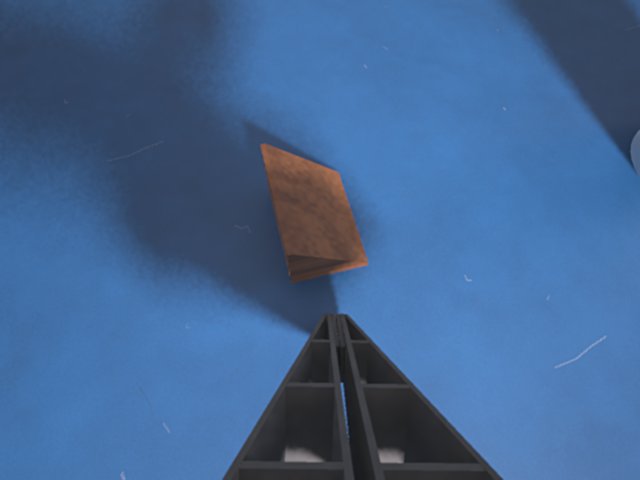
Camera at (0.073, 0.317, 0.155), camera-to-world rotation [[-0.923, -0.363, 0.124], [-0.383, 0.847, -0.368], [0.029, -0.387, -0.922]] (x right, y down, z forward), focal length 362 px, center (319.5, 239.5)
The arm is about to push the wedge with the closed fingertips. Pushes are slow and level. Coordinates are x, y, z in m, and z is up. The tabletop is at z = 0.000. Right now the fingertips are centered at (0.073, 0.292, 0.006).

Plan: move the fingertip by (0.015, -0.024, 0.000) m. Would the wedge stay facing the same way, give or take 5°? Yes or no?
Yes
